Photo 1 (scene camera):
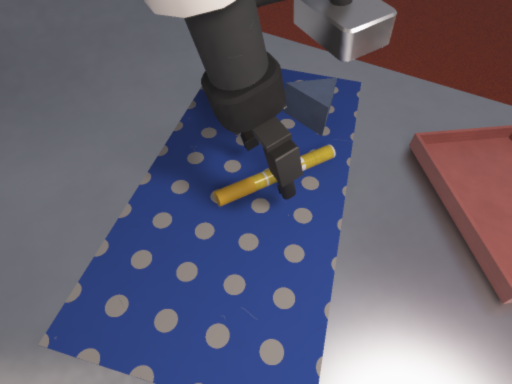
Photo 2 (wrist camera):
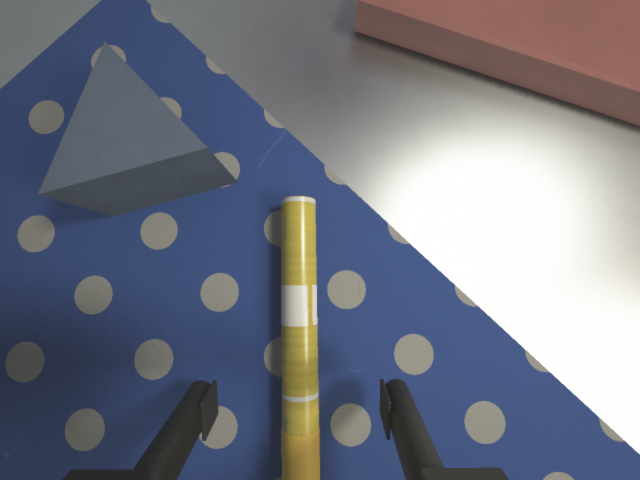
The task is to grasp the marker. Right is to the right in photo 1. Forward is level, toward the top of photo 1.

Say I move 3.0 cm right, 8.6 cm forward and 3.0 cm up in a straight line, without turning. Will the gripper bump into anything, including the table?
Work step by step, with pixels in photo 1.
Path of the gripper's tip: (268, 167) to (296, 91)
Height above the table: 2.4 cm to 5.4 cm
Nothing is in the way.
Answer: No
